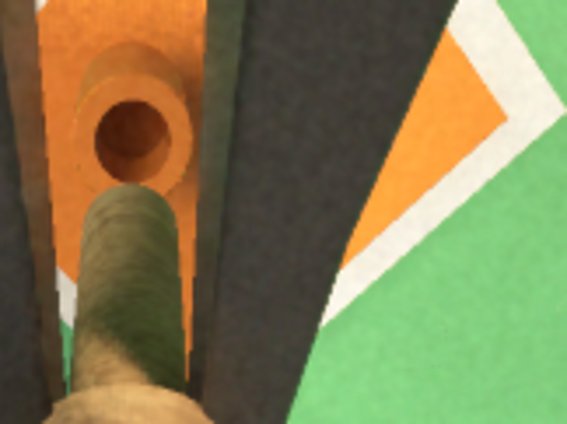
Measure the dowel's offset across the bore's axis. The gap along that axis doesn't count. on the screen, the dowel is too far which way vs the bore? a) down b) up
b
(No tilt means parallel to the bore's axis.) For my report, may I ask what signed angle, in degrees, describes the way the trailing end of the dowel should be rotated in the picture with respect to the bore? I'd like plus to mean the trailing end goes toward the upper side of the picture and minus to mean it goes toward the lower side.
+7°
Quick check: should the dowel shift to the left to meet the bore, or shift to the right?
It should shift to the right.
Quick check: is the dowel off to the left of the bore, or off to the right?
It's off to the left.
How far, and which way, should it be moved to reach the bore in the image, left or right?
1.0 mm right
